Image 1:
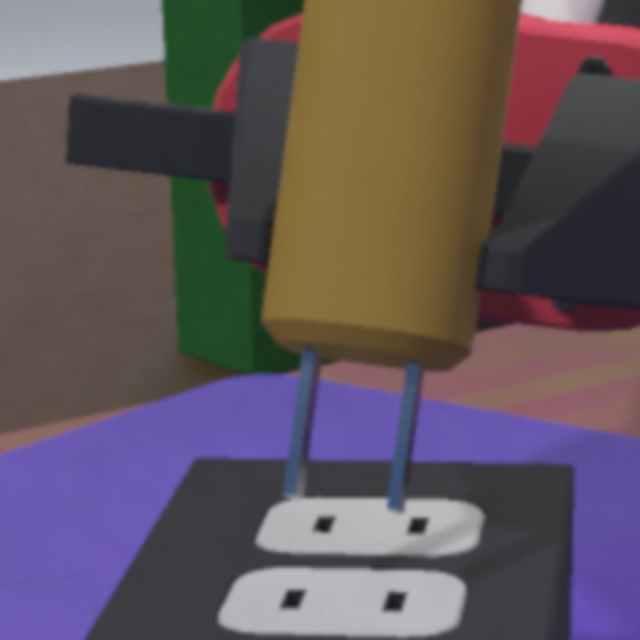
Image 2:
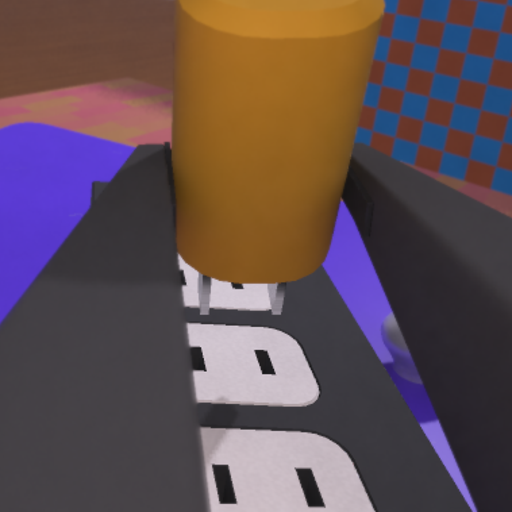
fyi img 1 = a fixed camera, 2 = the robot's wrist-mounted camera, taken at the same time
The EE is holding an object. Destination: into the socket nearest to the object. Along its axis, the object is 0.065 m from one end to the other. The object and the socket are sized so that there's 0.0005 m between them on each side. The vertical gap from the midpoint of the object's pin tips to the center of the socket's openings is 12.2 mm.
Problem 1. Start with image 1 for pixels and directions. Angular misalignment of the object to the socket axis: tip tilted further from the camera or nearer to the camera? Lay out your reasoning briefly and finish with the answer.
If it were straight, the object would be seen about 72° from end-on
It's seen about 92° from end-on
Its top leans 92 - 72 = 20° further from the camera, so its tip points nearer to the camera
Answer: Nearer

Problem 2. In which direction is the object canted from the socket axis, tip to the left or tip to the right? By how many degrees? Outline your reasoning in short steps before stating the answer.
Tip at (343, 505)
50 mm back along its center line: (401, 90)
If it were straight, that would be at (335, 82)
The difference has a component of 68.0 px to the right
At about 8.58 px/mm, that's 68.0 / 8.58 = 7.9 mm
Its top leans asin(7.9 / 50) = 9° that way, so its tip points to the left
Answer: Left, 9 deg

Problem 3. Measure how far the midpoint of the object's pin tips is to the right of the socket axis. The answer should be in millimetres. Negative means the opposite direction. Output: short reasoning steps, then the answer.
Tip at (343, 505), socket at (343, 600)
Gap along the axis ≈ 12.2 mm
Pushed straight in, it lands at (345, 600)
Its miss has a component of 1.8 px to the right
Scale that way ≈ 8.08 px/mm
Offset = 1.8 / 8.08 = 0.2 mm
Answer: 0.2

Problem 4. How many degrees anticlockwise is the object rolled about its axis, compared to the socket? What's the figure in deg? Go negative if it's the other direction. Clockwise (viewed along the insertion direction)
-2
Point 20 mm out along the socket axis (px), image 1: (340, 443)
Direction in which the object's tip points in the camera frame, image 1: [-0.14, 0.99, 0.09]
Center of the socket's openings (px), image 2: (231, 360)
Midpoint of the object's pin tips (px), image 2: (238, 301)
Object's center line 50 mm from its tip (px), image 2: (266, 70)
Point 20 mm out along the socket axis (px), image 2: (245, 263)
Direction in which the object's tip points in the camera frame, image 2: [0.02, 0.79, 0.62]
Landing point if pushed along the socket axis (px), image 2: (229, 359)
